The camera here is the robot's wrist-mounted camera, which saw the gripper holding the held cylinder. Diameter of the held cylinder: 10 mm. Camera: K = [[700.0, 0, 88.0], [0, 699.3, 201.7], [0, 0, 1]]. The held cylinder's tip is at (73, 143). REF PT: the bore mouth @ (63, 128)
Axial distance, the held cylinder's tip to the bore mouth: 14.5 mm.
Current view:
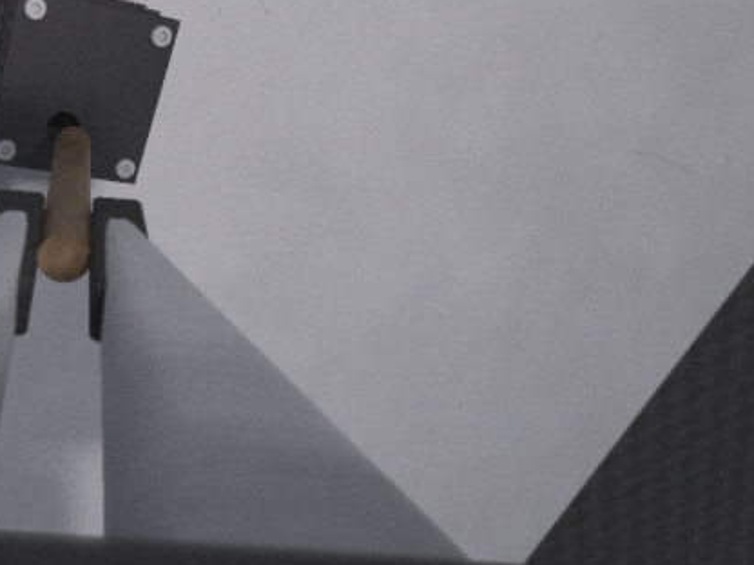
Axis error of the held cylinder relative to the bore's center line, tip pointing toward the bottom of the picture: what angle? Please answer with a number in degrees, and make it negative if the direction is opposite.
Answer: 4
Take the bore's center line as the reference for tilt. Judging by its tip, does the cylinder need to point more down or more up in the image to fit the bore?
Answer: up
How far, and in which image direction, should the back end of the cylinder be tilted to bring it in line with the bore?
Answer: 14° to the right
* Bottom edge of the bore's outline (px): (63, 144)
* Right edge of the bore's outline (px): (79, 126)
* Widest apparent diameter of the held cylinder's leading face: 34 px
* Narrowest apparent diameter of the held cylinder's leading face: 33 px
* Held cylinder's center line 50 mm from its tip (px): (68, 202)
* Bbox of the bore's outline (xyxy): [46, 111, 79, 144]
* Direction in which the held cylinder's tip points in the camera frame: [0.00, -0.34, 0.94]
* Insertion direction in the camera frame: [-0.24, -0.39, 0.89]
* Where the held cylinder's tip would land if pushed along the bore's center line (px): (62, 128)
